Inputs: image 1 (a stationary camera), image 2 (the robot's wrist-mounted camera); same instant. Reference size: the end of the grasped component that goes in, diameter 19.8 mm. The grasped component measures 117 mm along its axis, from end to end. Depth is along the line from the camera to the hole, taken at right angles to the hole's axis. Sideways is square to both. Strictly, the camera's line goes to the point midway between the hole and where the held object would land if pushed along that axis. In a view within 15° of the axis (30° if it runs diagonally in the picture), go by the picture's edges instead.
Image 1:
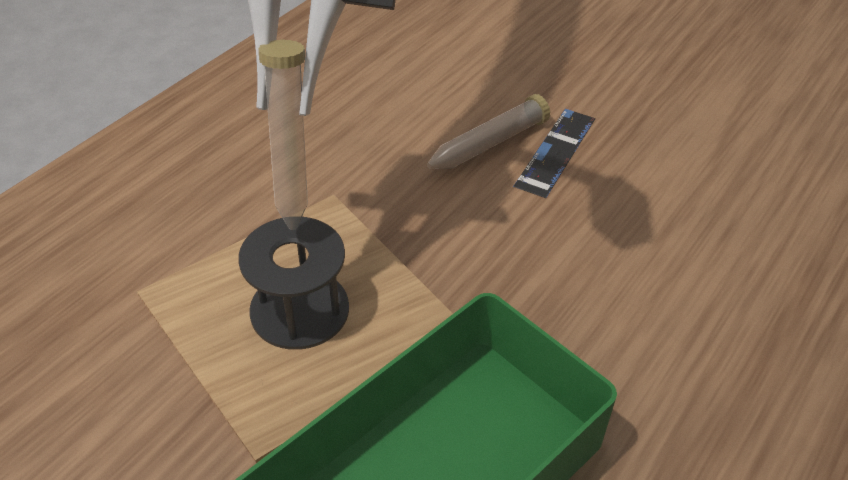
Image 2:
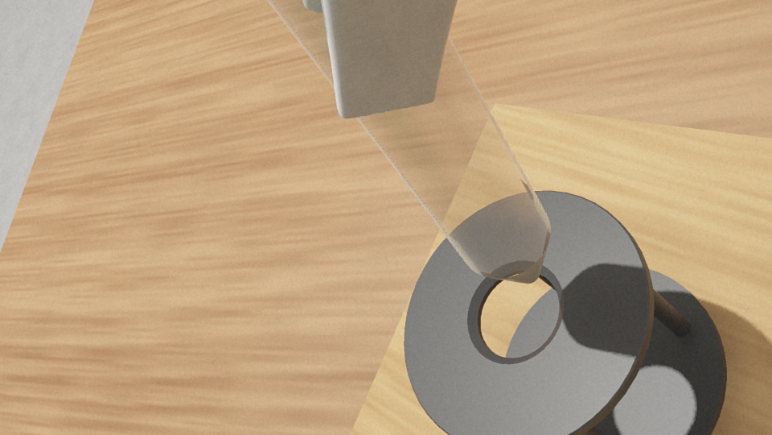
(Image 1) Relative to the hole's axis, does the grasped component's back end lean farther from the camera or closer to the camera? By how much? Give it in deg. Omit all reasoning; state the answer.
11.0° farther
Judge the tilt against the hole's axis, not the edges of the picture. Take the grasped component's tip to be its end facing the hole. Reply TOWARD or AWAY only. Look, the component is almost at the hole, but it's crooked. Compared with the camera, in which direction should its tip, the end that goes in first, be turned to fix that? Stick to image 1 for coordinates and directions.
AWAY
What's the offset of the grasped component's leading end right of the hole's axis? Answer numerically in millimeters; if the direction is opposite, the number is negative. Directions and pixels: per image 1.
4
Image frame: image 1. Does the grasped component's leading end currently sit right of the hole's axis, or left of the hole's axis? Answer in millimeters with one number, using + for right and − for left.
4
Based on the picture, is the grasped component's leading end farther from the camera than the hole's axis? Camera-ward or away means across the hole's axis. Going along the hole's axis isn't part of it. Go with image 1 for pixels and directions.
Yes
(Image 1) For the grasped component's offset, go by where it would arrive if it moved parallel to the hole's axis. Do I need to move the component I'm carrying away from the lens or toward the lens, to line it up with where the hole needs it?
I need to move it toward the lens.
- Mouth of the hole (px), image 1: (290, 253)
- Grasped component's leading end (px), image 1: (292, 227)
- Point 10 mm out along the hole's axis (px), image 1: (288, 241)
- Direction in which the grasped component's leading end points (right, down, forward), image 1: [-0.03, 0.82, 0.57]
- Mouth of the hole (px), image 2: (514, 311)
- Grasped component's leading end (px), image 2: (529, 274)
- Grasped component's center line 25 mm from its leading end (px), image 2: (493, 219)
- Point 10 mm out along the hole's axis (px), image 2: (493, 297)
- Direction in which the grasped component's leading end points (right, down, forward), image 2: [0.41, 0.49, 0.76]
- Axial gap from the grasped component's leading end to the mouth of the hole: 12 mm
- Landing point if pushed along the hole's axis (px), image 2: (552, 291)
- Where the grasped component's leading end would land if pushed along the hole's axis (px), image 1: (294, 240)
